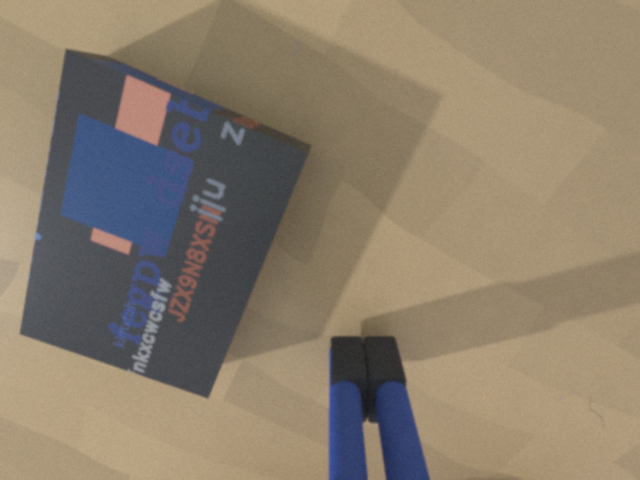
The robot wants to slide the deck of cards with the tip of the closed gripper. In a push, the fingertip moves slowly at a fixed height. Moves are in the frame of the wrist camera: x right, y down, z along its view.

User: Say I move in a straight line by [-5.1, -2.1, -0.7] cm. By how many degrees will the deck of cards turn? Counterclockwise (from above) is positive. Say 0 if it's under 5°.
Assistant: -17
